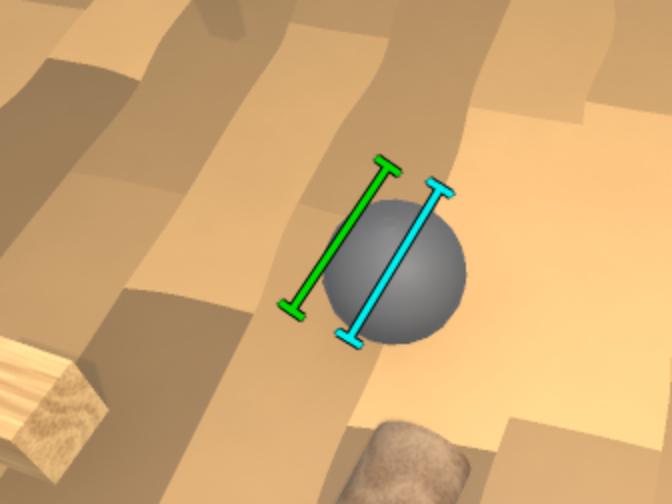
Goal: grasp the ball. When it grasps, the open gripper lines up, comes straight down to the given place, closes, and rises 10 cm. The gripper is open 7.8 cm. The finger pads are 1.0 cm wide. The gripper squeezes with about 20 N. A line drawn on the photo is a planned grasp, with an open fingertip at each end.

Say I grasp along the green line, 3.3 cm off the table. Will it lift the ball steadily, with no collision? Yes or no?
No
